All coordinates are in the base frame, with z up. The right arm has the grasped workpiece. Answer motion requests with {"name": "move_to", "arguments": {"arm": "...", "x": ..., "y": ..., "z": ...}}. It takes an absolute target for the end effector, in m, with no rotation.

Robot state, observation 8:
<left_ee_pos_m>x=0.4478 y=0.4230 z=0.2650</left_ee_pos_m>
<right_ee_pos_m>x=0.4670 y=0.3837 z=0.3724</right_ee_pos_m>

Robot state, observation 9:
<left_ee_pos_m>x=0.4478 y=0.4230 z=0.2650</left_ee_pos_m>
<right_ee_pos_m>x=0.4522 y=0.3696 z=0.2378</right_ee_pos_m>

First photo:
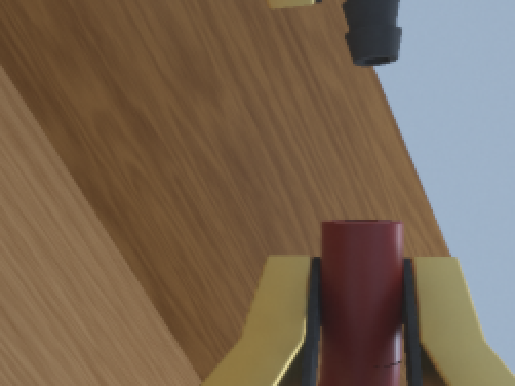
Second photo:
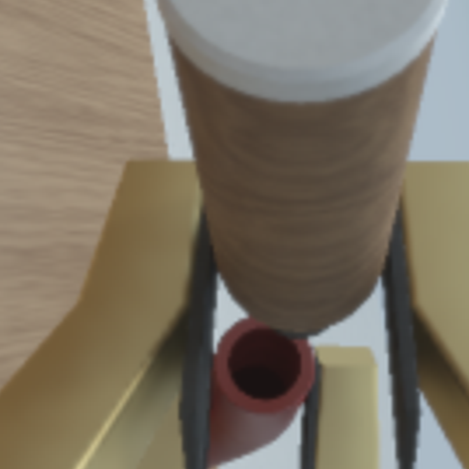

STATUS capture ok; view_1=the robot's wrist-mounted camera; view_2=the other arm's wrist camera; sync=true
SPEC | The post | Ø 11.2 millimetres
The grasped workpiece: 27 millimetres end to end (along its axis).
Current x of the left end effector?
0.4478
